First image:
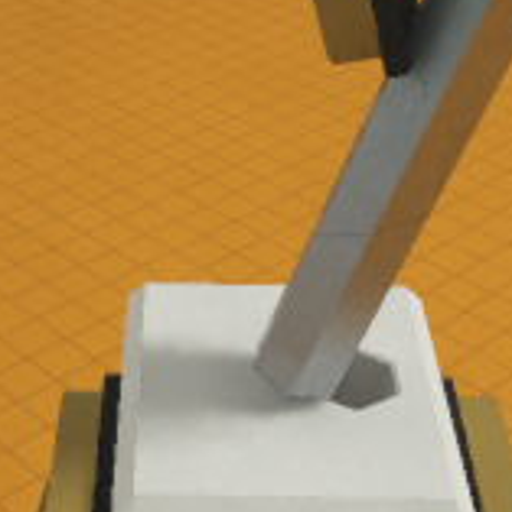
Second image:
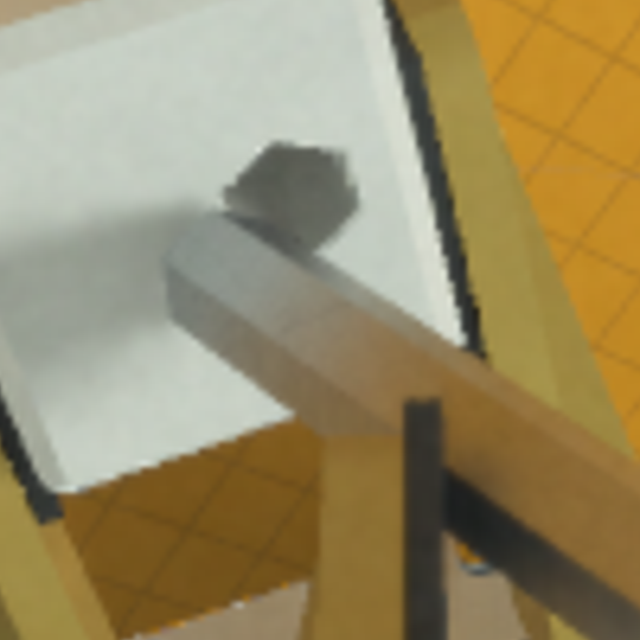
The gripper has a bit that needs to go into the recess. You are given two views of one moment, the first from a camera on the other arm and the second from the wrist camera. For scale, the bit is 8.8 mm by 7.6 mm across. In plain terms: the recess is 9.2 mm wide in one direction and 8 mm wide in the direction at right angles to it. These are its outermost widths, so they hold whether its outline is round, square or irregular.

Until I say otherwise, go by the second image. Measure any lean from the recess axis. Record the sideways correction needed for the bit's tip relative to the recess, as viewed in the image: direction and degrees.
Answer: Right, 19°

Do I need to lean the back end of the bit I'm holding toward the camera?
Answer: No.

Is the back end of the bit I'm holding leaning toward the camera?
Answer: Yes.

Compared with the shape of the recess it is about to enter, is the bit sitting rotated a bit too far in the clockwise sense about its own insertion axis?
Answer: Yes

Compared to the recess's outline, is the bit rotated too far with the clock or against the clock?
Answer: with

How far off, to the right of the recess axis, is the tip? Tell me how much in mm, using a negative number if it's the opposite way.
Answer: -5.9

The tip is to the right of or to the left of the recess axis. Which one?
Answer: left

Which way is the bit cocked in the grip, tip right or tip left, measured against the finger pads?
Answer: left

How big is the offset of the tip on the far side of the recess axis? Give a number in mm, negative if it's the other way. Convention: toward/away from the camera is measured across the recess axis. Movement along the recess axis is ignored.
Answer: +1.4

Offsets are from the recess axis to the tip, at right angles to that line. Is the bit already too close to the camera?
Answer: No

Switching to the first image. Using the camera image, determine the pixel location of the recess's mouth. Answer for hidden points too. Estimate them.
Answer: (351, 376)

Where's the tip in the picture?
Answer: (291, 375)

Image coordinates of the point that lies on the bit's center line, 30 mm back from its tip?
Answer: (446, 68)

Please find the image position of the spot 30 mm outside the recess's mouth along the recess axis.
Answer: (396, 68)

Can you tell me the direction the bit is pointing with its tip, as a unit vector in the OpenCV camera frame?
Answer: [-0.33, 0.75, 0.57]

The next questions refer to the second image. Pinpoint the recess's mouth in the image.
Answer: (291, 204)

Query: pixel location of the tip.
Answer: (215, 267)

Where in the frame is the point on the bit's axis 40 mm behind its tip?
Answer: (594, 536)

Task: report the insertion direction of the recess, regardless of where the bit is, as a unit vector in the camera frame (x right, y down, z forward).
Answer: [-0.27, -0.62, 0.74]

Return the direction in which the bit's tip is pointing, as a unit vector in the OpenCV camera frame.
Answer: [-0.55, -0.41, 0.73]

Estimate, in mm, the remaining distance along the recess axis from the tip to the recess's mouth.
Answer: 1.4 mm

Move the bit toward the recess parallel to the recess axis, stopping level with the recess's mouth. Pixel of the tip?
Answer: (210, 255)

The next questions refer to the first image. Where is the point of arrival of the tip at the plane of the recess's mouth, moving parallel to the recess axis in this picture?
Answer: (290, 387)
